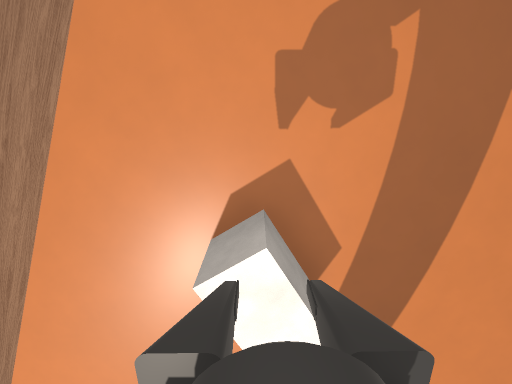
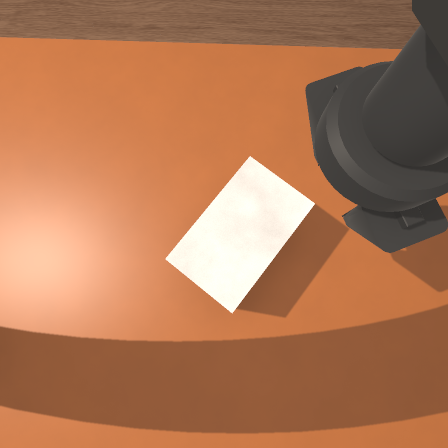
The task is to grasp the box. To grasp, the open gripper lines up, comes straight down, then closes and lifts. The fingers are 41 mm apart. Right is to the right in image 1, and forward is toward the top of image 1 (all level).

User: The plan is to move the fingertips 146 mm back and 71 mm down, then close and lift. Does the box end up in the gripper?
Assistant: No

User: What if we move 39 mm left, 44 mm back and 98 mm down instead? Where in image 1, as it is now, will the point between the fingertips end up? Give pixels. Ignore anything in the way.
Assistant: [228, 261]
